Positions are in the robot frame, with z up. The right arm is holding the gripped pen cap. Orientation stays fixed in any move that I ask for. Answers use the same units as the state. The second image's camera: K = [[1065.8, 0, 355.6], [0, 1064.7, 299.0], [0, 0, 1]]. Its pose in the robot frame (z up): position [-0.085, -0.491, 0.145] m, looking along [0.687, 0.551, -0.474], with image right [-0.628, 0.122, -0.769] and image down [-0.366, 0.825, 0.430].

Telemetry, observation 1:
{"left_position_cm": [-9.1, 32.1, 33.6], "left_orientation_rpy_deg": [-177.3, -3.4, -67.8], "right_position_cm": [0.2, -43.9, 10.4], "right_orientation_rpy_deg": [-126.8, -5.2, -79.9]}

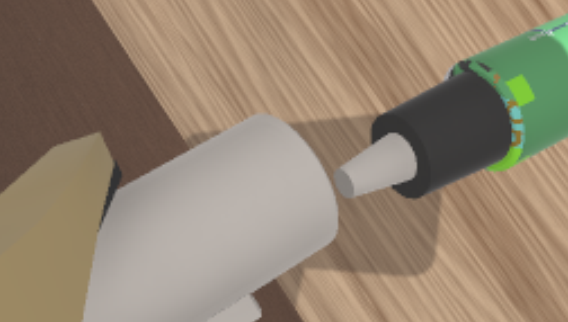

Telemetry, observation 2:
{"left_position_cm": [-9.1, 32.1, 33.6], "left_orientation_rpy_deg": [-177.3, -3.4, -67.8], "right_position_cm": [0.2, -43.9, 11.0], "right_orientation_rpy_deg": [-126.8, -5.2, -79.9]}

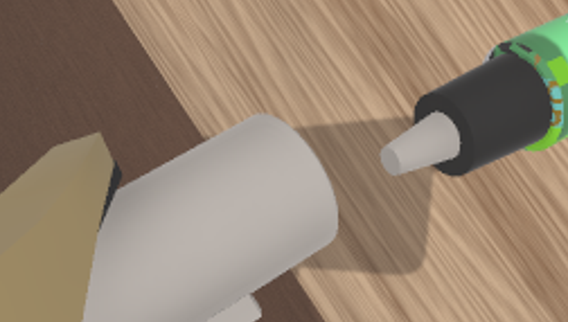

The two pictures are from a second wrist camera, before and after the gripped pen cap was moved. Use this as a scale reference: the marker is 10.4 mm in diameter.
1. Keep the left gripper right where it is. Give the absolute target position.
[-9.1, 32.1, 33.6]
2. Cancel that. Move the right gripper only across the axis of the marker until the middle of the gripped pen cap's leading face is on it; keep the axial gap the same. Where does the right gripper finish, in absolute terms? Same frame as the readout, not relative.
[-0.3, -43.9, 11.0]
